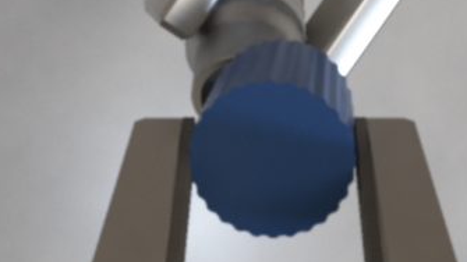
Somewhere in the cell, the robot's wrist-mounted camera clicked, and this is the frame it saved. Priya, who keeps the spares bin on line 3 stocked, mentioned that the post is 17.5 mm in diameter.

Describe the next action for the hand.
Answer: Tilt the held component's tail end 4.4° right and 19.1° farther from the camera, pivoting on its leading end. Shift the held component 6.5 mm left and 2.9 mm farther from the camera. Then push it straight on.
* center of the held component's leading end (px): (282, 107)
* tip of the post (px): (242, 98)
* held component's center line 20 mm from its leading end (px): (273, 151)
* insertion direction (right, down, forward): [0.00, -0.59, 0.81]
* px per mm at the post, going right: 5.9
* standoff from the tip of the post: 6.2 mm
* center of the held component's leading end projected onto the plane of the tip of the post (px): (281, 85)
